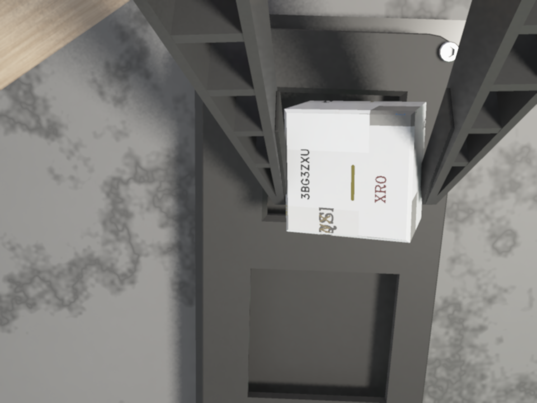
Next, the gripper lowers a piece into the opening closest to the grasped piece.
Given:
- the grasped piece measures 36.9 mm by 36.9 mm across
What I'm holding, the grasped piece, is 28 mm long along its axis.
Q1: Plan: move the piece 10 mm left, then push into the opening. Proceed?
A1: Not yet. Tilt the piece's rear end 20 deg right, pivoting on its leading end. Turn it 3 deg clockwise, as seen from its rear end. Then make that move, and guide it straight in.
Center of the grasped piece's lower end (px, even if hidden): x=365, y=158
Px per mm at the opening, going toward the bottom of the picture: 2.9
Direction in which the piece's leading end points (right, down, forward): [0.36, -0.25, 0.90]
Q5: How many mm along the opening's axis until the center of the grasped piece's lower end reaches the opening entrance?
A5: Can't tell exactly when looking along the axis: probably 0 to 20 mm. A side view would settle it.
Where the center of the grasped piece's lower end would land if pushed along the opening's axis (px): x=362, y=152
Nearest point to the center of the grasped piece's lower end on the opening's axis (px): x=334, y=164
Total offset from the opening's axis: 10 mm
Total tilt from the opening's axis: 20 deg
